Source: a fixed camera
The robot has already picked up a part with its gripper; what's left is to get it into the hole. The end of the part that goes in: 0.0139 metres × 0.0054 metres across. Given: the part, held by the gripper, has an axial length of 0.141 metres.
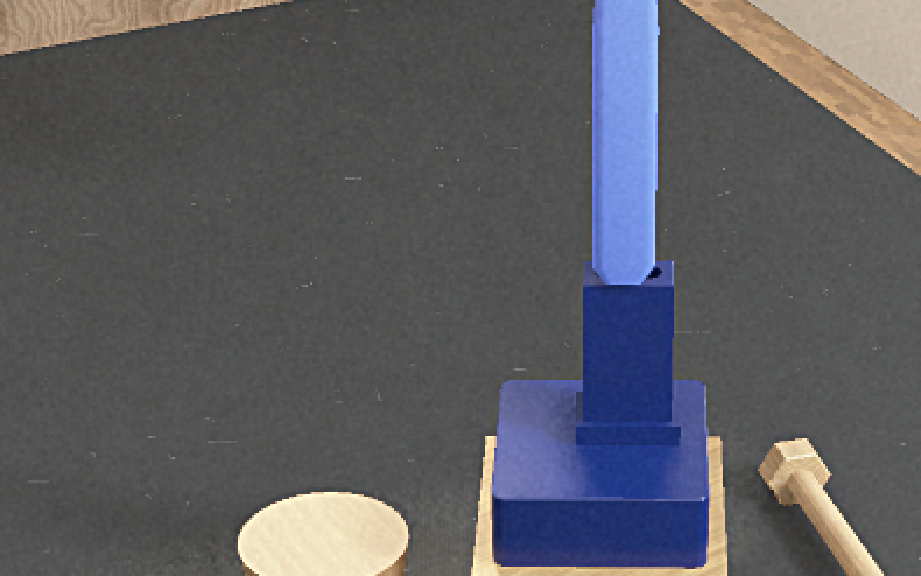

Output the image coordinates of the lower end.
(623,282)

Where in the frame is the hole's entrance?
(628,272)

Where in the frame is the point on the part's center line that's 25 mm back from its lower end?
(623,174)

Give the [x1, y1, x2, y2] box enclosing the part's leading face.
[604, 279, 641, 284]

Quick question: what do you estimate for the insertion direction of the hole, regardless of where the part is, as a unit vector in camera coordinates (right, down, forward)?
[0.06, 0.83, 0.55]

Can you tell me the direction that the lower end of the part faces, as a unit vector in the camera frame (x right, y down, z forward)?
[0.04, 0.90, 0.43]

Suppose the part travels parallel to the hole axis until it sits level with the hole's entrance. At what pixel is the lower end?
(622,283)

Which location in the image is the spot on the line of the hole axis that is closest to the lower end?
(628,270)

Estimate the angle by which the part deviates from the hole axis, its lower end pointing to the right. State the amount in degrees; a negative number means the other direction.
0

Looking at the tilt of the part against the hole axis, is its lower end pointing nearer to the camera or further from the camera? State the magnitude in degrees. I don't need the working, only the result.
nearer, 8°

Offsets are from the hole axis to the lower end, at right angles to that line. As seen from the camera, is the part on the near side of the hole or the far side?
near

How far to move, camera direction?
5.7 mm away from the camera.
